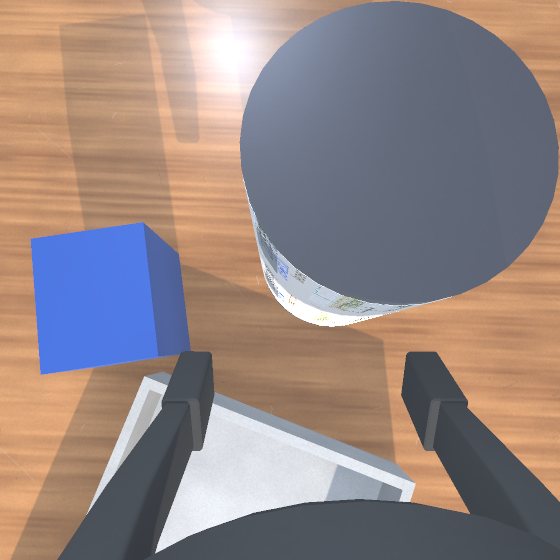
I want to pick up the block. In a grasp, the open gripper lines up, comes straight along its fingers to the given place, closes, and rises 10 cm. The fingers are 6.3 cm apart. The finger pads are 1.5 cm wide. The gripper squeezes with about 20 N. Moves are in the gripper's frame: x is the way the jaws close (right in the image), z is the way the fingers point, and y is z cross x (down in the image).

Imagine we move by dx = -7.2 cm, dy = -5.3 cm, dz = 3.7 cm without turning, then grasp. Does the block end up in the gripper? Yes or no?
No

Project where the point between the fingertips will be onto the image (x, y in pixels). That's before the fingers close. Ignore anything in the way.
(108, 193)

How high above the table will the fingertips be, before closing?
5.3 cm

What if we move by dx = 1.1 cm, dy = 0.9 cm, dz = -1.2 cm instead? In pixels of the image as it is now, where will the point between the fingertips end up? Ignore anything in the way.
(343, 421)

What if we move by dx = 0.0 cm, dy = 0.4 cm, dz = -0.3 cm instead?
(308, 391)
